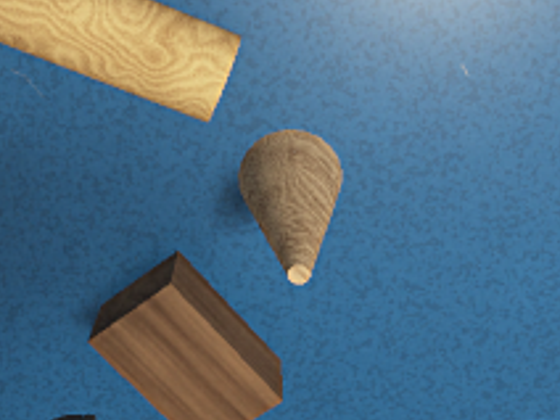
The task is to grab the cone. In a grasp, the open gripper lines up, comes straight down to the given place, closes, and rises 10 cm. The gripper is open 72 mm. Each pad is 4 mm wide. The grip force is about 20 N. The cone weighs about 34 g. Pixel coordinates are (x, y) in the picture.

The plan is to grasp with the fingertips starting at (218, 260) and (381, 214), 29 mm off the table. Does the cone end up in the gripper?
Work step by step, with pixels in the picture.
Way in: clear.
The fingers overlap it by 17 mm from their tips.
They meet a corner or a slope.
That's too steep for friction to hold.
Answer: No
